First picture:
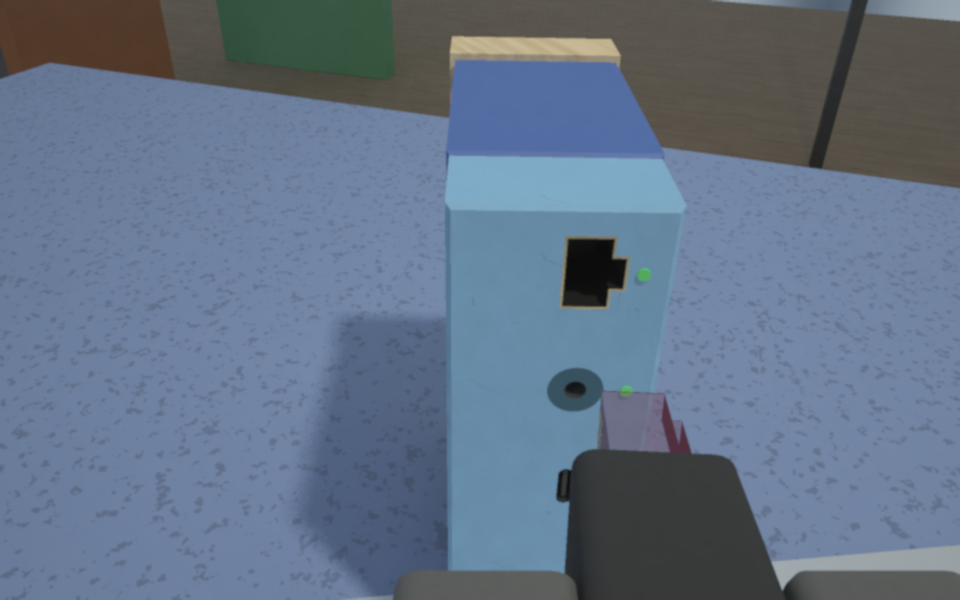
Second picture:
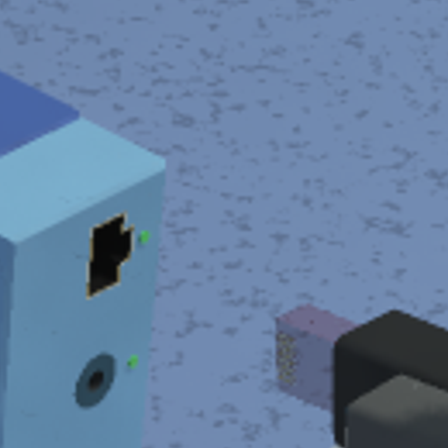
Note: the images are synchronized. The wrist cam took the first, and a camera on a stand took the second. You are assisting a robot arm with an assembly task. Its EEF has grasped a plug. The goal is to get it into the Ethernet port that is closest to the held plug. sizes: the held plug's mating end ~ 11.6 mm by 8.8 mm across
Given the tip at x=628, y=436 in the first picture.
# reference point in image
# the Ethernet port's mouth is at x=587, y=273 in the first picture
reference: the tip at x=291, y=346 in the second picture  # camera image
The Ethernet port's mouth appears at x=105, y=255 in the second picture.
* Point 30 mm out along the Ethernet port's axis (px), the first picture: x=617, y=402
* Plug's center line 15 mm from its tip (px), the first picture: x=644, y=530
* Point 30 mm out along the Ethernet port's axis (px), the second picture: x=253, y=334
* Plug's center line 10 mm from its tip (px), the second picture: x=339, y=366
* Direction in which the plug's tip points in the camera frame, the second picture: [-0.63, -0.39, 0.67]
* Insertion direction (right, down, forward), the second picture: [-0.69, -0.48, 0.55]
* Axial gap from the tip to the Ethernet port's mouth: 0.0373 m
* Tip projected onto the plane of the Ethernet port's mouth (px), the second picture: x=105, y=248
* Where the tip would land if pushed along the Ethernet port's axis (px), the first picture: x=587, y=265

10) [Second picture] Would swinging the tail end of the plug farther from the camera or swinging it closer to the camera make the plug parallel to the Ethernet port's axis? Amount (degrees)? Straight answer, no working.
9° farther

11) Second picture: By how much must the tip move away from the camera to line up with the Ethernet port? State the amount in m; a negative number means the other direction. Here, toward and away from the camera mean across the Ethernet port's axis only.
+0.0009

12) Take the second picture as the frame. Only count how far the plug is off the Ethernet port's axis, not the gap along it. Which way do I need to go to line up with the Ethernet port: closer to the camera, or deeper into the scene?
Deeper into the scene.

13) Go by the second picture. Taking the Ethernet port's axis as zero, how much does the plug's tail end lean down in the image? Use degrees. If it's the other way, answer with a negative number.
-4
